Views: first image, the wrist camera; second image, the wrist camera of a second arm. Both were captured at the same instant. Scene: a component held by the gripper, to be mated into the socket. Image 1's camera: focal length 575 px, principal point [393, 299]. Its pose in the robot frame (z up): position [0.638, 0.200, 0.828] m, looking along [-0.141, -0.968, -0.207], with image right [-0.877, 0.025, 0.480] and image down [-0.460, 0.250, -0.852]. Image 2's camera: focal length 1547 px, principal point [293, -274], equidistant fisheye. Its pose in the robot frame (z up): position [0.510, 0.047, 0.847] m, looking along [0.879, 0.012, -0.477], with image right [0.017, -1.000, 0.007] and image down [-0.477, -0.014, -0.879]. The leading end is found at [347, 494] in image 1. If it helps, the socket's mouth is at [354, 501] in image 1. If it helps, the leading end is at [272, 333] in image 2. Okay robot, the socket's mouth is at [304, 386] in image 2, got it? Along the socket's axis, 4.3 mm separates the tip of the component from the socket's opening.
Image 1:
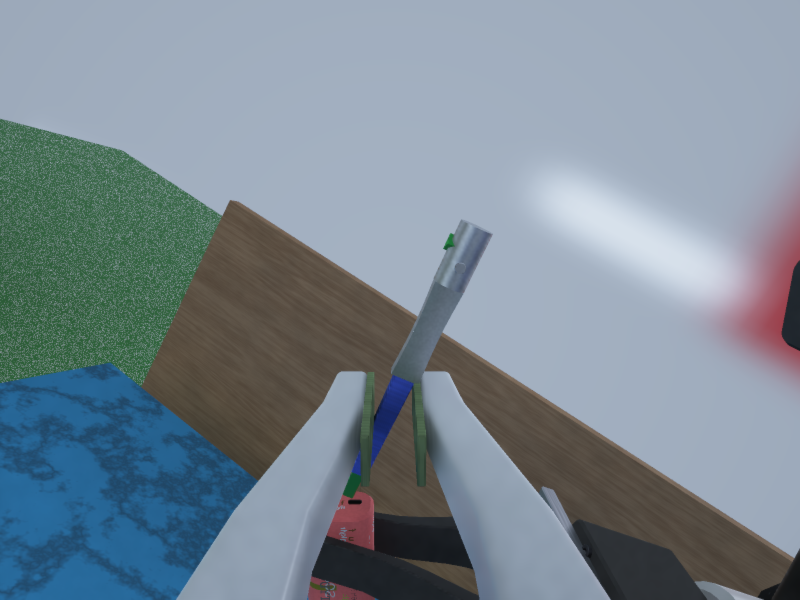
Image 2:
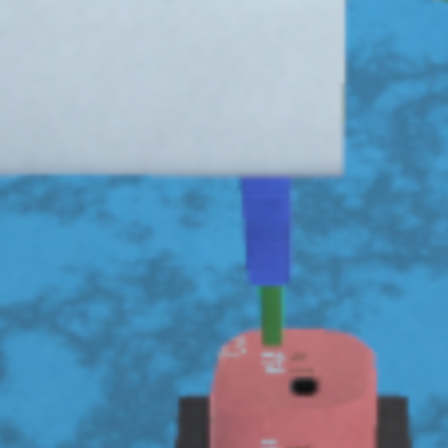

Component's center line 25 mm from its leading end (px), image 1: [381, 424]
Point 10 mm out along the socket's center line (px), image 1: [354, 472]
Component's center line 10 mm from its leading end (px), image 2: [269, 254]
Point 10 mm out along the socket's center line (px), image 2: [306, 283]
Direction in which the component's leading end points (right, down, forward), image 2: [0.02, 0.92, 0.40]
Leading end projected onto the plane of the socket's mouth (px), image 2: [272, 377]
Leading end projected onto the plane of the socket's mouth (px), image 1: [347, 507]
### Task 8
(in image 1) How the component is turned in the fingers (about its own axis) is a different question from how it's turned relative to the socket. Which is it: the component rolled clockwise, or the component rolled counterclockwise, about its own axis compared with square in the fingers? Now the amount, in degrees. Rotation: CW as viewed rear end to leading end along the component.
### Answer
0°
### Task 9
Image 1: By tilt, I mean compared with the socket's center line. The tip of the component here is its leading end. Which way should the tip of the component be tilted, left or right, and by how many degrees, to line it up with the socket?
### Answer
Right, 24 degrees
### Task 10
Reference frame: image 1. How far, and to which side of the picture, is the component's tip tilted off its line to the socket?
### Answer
24° to the left
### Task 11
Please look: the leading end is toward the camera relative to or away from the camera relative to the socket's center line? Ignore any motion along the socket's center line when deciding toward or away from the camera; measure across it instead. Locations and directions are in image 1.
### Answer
Toward
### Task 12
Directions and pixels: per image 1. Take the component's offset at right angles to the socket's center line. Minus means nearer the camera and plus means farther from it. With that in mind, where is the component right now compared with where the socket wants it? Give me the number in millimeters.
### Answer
-2.8 mm
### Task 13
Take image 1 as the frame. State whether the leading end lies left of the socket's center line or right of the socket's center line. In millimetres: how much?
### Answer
2.1 mm left
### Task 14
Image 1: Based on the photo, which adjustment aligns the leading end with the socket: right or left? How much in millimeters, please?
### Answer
2.1 mm right
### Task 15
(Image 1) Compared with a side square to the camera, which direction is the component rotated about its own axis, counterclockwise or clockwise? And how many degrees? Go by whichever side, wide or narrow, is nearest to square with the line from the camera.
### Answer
Hard to tell from this view: probably between 6° clockwise and 27° counterclockwise. A closer look or another angle would help.
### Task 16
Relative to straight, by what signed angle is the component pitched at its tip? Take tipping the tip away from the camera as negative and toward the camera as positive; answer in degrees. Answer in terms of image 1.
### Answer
-3°
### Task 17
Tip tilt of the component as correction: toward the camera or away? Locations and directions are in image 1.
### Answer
As correction, the tip should be tilted 3° toward the camera.
